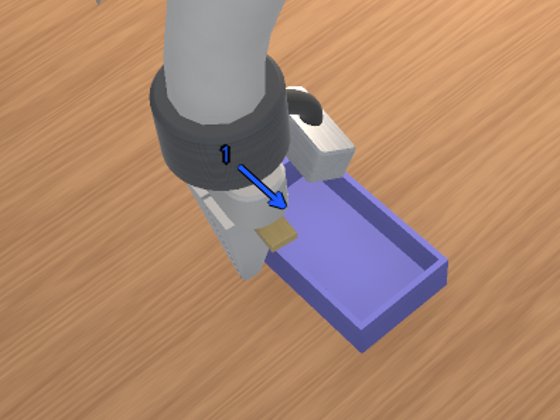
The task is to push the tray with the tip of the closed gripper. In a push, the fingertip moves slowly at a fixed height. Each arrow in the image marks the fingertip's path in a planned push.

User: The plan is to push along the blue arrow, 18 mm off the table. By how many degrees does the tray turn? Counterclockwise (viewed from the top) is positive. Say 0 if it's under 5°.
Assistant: 0
